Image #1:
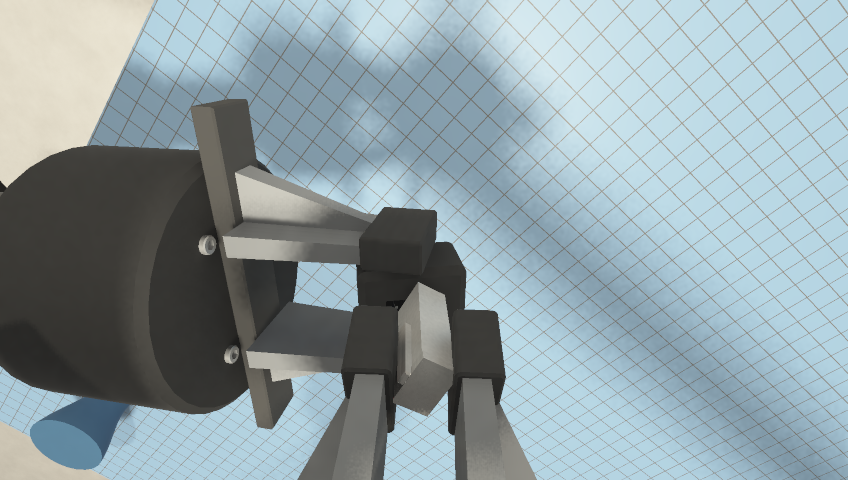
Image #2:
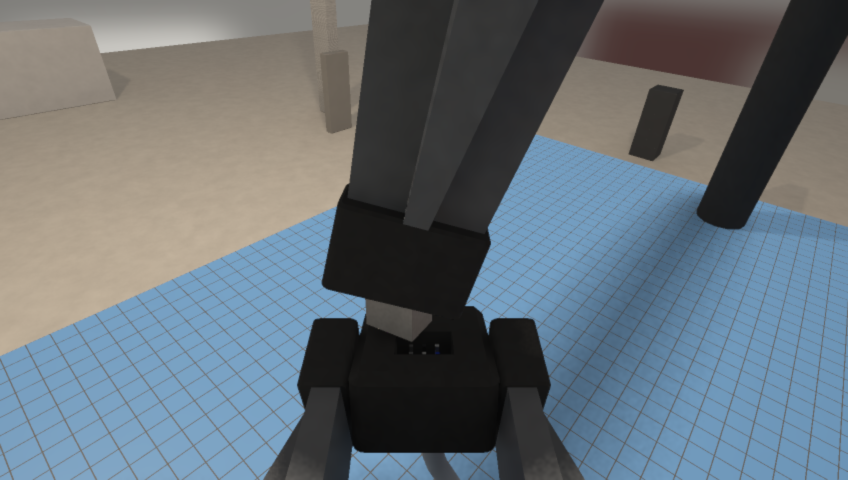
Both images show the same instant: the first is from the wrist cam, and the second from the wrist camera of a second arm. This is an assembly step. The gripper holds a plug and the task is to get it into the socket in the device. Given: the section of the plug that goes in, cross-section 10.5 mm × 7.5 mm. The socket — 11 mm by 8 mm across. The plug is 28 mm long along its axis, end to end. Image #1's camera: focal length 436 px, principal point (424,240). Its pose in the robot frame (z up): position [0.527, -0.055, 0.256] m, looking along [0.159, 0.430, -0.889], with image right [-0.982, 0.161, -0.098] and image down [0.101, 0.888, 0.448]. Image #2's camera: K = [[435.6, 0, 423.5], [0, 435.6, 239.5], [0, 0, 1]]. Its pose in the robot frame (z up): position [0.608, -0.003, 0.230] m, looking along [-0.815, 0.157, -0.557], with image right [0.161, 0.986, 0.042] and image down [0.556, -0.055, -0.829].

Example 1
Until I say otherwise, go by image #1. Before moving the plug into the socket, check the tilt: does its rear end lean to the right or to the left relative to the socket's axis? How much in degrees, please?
7 degrees left
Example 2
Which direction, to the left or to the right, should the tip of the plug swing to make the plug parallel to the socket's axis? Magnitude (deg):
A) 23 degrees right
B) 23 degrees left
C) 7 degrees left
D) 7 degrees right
C
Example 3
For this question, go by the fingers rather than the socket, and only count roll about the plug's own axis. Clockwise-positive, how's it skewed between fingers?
+29°
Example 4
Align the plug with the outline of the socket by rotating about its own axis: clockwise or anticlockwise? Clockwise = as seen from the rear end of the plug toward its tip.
Anticlockwise
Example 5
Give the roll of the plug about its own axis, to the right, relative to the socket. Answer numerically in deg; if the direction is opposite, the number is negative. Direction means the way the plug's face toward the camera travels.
30
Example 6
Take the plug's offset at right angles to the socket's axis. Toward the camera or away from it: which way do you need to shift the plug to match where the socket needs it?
Away
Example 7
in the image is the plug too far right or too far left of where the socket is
too far right
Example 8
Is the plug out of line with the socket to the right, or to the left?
right
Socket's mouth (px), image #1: (402,318)
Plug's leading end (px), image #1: (420,303)
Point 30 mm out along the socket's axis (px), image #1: (420,408)
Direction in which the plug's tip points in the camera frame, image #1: [-0.04, -0.42, 0.91]
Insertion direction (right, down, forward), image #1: [-0.16, -0.41, 0.90]
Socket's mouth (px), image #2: (424,342)
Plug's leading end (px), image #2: (399,323)
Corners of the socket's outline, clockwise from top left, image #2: (396,331), (451,331), (454,354), (393,354)
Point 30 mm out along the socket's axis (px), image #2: (424,187)
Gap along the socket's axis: 1.5 mm
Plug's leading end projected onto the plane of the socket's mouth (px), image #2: (399,330)
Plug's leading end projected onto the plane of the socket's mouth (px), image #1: (419,300)
